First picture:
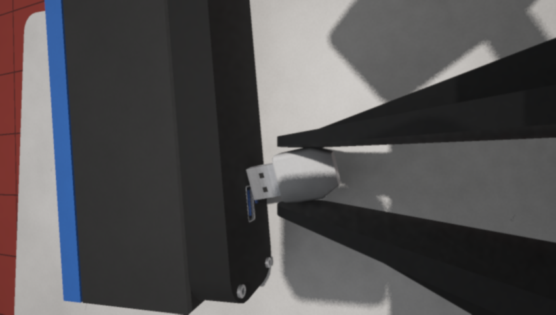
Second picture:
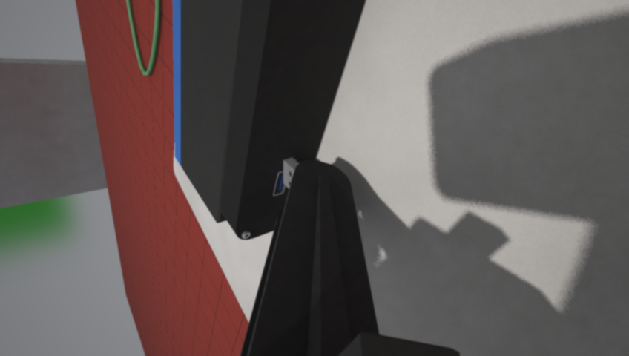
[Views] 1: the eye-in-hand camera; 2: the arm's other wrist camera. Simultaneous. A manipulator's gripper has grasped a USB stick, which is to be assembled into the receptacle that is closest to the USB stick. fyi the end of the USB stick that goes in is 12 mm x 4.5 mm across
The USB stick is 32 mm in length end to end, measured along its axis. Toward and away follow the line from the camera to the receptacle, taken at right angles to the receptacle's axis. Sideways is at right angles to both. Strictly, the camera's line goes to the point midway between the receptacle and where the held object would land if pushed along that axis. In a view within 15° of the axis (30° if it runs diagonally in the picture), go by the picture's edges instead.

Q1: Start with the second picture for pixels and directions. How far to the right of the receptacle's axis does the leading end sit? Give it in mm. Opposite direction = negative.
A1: 5.7

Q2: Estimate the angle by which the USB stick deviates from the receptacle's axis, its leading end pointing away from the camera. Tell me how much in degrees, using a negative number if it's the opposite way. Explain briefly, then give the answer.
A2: If it were straight, the USB stick would be seen about 53° from end-on
It's seen about 46° from end-on
Its tail end leans 53 - 46 = 7° nearer to the camera, so its leading end points further from the camera
Answer: 7

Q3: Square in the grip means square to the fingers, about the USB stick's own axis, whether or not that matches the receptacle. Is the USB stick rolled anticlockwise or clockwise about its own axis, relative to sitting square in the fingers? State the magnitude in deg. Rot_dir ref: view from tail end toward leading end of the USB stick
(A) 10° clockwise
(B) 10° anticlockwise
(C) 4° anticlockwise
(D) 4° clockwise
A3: B

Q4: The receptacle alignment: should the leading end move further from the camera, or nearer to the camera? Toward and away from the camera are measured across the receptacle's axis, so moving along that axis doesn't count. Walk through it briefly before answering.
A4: The second picture: leading end at (287, 170), receptacle at (281, 183)
The first picture: leading end at (252, 183), receptacle at (250, 203)
Let g be the gap along the axis, d the offset away from the second picture's camera, and s the offset to the right in the second picture
s ≈ 5.7 mm
In the second picture it looks -2.1 mm out along the axis: 0.8 g + 0.59 d - 0.02 s = -2.1
In the first picture it looks -7.3 mm across the axis (down is positive): 0.63 d - 0.78 s = -7.3
Solving: g = 0.9 mm, d = -4.5 mm
Answer: Further

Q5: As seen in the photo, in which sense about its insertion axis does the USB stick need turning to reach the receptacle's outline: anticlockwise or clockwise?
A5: clockwise

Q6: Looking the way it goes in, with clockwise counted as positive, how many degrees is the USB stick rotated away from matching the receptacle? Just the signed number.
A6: -9
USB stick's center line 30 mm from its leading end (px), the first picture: (330, 169)
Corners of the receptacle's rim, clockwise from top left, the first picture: (246, 187), (251, 185), (254, 218), (249, 221)
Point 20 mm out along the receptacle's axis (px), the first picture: (302, 201)
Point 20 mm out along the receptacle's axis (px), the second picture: (308, 213)
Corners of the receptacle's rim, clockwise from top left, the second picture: (278, 172), (288, 170), (282, 192), (273, 195)
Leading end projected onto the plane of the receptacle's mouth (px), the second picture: (286, 169)
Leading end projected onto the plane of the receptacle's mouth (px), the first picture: (250, 183)

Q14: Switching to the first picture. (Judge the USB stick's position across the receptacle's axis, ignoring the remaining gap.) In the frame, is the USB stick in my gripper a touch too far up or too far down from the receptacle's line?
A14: up

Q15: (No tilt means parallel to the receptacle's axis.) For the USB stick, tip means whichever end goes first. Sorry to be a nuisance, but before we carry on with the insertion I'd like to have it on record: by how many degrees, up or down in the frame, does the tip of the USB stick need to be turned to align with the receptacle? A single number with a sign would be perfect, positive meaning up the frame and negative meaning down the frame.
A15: +6°

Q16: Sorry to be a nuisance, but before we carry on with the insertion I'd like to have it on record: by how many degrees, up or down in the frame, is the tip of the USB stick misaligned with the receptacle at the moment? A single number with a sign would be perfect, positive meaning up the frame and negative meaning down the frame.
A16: -6°

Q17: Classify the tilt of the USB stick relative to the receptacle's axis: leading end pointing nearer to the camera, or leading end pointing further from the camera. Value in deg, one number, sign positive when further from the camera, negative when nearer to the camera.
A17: 4

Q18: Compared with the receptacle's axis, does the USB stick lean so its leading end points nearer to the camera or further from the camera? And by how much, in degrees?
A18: Further, 4°
